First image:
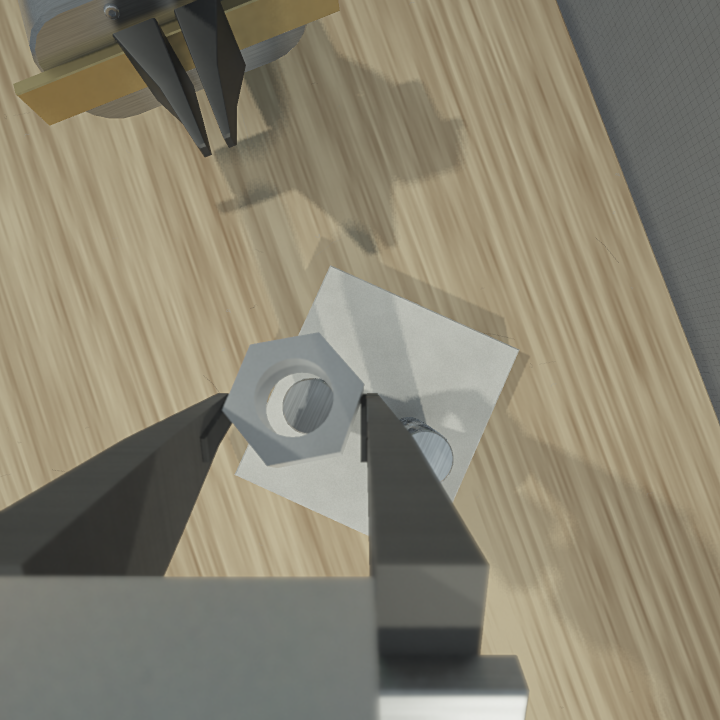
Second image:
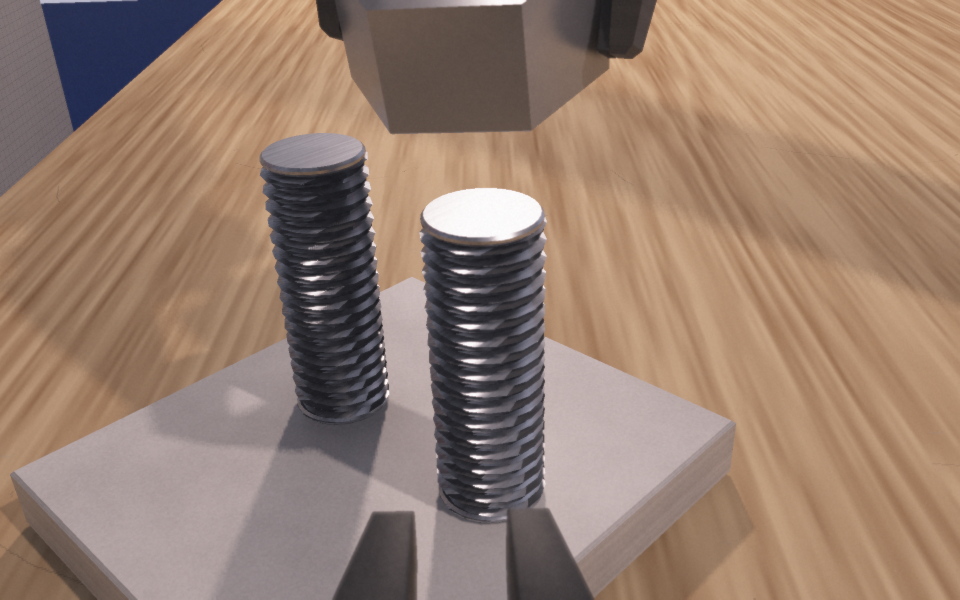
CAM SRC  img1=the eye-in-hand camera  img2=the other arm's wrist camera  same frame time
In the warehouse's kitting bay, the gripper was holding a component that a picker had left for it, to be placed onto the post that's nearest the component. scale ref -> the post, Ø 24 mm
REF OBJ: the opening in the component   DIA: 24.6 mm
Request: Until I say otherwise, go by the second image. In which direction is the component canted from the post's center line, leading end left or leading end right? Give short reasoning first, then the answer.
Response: Leading end at (477, 74)
10 mm back along its center line: (470, 18)
If it were straight, that would be at (475, 14)
The difference has a component of 4.8 px left
At about 6.12 px/mm, that's 4.8 / 6.12 = 0.8 mm
Its back end leans asin(0.8 / 10) = 5° that way, so its leading end points right
Answer: right
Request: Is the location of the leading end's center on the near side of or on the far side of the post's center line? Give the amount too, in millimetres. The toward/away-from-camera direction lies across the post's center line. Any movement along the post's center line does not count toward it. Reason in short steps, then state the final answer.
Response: Leading end at (477, 74), post at (482, 211)
Gap along the axis ≈ 25.9 mm
Pushed straight on, it lands at (481, 214)
Its miss has a component of 3.3 px to the near side
Scale that way ≈ 2.23 px/mm
Offset = 3.3 / 2.23 = 1.5 mm
Answer: near side, 1.5 mm
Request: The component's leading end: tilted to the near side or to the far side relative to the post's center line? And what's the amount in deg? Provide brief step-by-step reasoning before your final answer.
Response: If it were straight, the component would be seen about 74° from end-on
It's seen about 63° from end-on
Its back end leans 74 - 63 = 11° to the near side, so its leading end points to the far side
Answer: far side, 11°
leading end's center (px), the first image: (301, 406)
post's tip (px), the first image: (310, 406)
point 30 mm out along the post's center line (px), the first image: (301, 411)
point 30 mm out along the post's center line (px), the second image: (477, 48)
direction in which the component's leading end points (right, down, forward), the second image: [0.11, 0.76, 0.65]
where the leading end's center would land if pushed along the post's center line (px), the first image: (309, 403)
